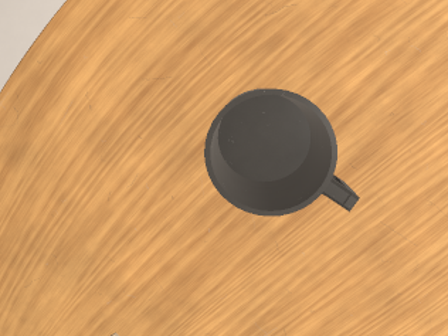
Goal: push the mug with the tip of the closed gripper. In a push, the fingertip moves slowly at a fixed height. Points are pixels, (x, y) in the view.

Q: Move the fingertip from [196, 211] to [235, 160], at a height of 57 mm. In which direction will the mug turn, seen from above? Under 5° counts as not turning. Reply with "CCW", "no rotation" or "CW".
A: CW
